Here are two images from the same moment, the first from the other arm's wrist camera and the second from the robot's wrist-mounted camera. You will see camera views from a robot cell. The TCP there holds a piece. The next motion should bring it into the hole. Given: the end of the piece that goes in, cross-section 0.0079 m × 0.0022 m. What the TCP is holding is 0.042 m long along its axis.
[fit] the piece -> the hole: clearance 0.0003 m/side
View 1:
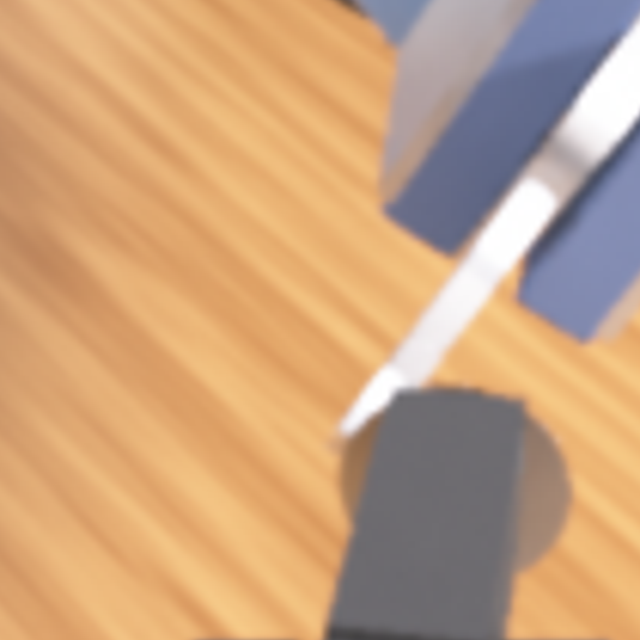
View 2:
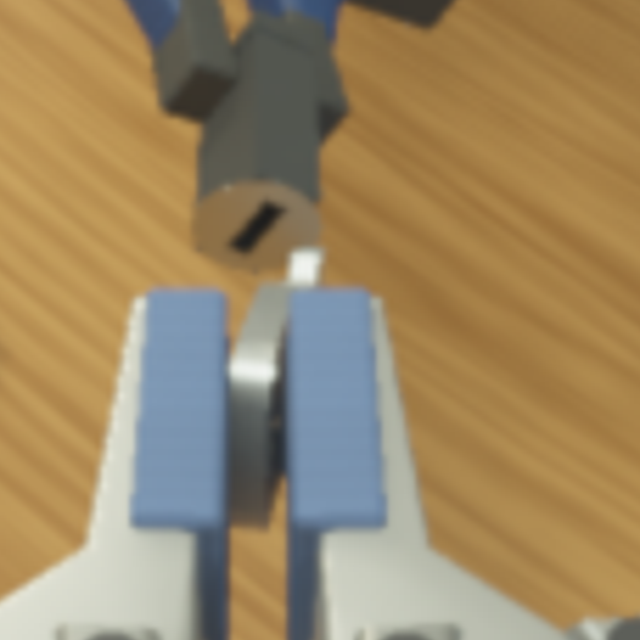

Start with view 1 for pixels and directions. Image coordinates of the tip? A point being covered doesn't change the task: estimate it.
[347, 449]

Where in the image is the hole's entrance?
[453, 488]

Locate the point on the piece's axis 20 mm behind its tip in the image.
[492, 254]

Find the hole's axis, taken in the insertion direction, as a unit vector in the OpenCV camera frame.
[-0.19, 0.48, -0.86]

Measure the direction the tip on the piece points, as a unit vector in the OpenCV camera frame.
[-0.51, 0.62, -0.60]

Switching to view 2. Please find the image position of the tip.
[313, 256]

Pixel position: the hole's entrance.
[256, 228]

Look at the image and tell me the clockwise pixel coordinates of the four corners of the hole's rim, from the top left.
[265, 198], [288, 208], [247, 256], [224, 247]

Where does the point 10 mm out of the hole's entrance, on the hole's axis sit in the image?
[256, 297]

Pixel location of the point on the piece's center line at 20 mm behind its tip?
[286, 340]

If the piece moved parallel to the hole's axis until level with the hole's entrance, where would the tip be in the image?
[313, 244]

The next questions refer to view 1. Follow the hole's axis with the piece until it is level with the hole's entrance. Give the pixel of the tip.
[343, 465]

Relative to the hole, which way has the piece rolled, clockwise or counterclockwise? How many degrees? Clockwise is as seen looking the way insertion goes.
30° counterclockwise

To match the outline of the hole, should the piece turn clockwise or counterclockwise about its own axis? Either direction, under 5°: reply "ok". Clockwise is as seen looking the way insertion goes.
clockwise

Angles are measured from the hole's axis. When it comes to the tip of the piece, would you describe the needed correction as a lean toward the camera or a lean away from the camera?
Toward

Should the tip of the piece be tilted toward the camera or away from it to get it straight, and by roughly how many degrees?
Toward the camera, 18°

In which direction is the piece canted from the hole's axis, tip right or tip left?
left

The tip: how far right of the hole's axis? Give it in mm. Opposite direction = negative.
-6.7

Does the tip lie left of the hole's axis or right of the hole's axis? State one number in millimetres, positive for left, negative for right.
+6.7
